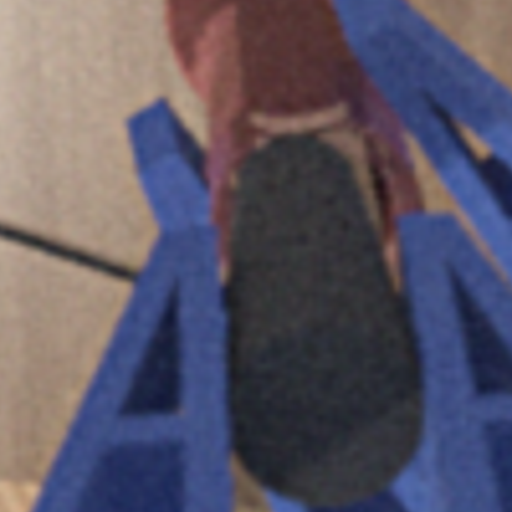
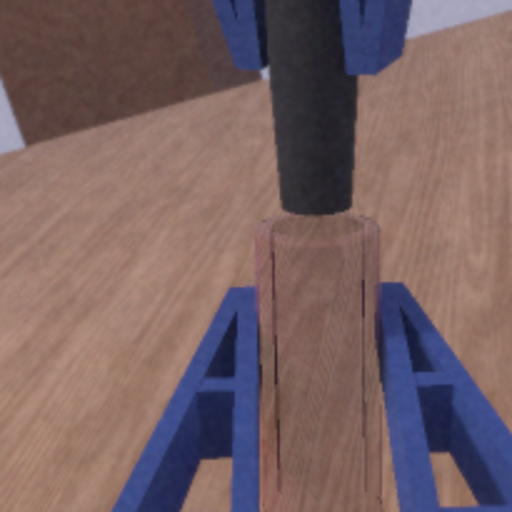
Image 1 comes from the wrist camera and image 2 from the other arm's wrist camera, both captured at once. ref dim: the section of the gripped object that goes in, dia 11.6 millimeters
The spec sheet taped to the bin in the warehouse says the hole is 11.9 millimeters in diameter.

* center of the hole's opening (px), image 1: (317, 220)
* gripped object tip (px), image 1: (296, 192)
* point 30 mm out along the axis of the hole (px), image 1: (344, 397)
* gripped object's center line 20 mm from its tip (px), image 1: (311, 302)
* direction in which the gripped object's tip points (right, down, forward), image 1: [-0.01, -0.32, 0.95]
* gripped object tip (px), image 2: (316, 206)
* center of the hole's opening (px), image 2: (317, 225)
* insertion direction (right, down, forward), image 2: [0.03, 0.97, 0.24]
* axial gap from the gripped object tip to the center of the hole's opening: 1.7 mm
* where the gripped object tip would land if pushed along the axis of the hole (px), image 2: (316, 219)
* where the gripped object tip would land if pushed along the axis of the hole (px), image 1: (295, 184)
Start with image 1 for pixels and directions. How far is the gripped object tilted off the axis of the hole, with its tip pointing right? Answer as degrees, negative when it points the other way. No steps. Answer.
0.0
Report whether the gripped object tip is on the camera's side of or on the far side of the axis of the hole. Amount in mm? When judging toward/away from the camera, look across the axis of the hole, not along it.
3.1 mm to the camera's side
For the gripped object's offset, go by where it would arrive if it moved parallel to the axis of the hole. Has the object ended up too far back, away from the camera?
No
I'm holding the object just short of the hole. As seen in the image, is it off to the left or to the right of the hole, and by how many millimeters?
To the left, 1.3 mm
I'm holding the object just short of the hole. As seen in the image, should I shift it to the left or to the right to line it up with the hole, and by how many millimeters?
To the right, 1.3 mm
